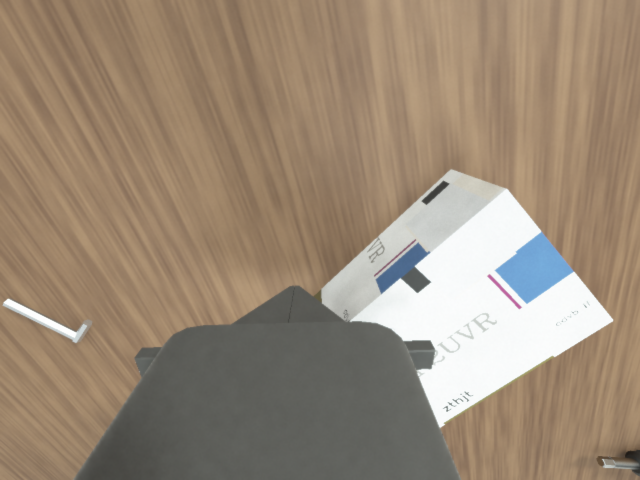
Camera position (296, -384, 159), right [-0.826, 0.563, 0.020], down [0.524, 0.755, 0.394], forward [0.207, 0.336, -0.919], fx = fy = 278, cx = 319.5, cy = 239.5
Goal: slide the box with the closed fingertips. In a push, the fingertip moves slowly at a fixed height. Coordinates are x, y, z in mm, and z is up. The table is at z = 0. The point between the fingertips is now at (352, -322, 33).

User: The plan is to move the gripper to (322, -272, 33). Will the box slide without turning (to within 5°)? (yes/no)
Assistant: no
